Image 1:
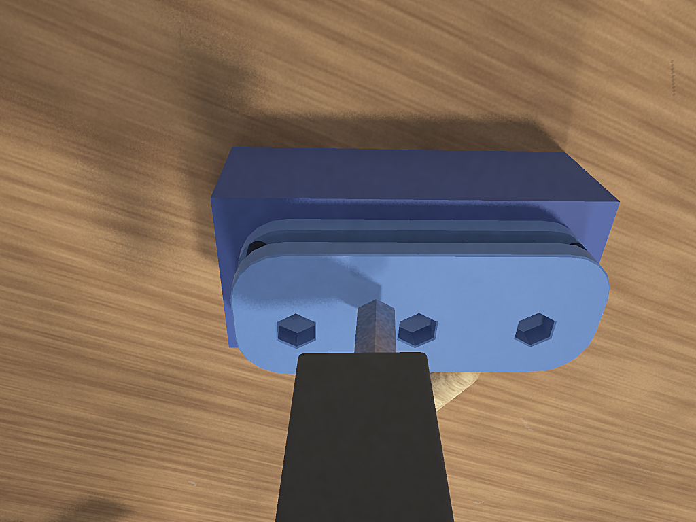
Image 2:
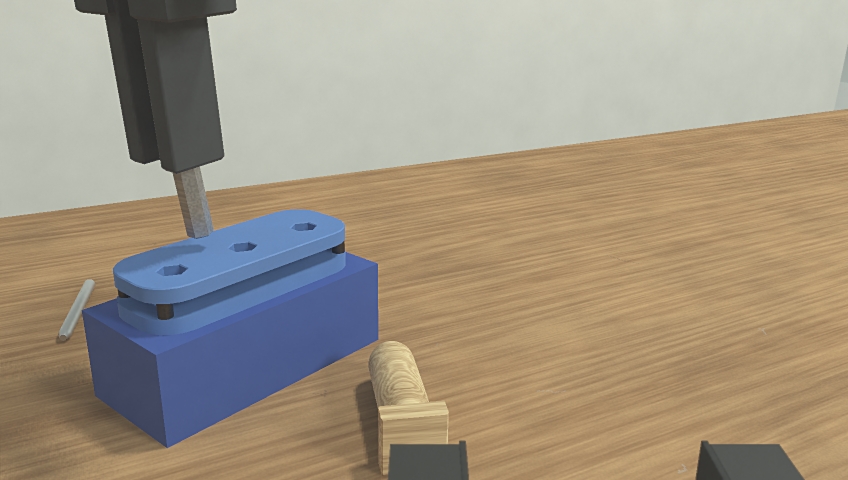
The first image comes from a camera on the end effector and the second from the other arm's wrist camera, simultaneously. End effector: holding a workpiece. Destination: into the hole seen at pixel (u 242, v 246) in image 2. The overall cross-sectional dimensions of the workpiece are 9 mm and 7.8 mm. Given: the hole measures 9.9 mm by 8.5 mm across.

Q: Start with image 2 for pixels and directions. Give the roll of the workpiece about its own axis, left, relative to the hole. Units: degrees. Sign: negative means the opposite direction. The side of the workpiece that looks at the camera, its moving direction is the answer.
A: -3
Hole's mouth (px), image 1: (417, 330)
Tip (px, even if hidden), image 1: (376, 315)
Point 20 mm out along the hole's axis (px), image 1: (432, 395)
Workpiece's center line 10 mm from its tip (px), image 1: (375, 344)
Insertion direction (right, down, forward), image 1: [-0.05, -0.54, 0.84]
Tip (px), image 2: (200, 234)
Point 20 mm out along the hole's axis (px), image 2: (238, 192)
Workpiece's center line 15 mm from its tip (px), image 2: (191, 193)
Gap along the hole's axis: 5.2 mm
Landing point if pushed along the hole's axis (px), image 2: (202, 248)
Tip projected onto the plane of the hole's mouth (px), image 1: (374, 301)
